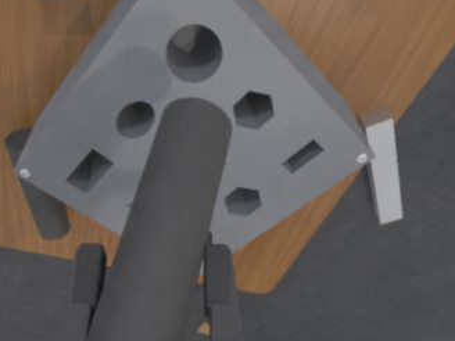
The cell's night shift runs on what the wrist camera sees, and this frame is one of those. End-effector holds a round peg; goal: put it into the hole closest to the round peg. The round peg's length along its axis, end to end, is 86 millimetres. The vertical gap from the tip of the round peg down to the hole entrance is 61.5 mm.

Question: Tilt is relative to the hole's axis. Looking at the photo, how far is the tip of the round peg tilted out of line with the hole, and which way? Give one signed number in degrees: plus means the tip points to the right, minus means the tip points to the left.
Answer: 14°
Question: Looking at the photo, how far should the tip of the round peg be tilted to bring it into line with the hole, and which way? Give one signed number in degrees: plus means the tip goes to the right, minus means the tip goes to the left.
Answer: -14°
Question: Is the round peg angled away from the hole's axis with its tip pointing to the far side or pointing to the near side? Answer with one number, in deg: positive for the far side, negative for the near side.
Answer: -16
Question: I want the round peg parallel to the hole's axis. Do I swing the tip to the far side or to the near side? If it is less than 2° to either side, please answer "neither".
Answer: far side
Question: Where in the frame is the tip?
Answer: (196, 125)
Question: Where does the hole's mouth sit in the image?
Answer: (194, 55)
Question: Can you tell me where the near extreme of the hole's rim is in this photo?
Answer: (192, 24)
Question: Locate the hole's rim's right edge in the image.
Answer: (222, 53)
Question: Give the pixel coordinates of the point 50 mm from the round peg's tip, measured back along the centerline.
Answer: (162, 246)
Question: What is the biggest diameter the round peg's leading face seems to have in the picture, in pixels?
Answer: 72 px
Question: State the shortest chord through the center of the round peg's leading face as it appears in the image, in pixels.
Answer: 51 px
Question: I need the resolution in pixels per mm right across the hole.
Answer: 2.2
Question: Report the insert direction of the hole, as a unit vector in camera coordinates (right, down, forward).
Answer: [0.01, -0.74, 0.67]
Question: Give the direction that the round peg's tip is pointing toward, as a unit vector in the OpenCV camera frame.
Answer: [0.23, -0.88, 0.42]
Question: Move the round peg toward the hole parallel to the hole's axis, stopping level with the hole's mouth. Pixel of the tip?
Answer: (194, 54)
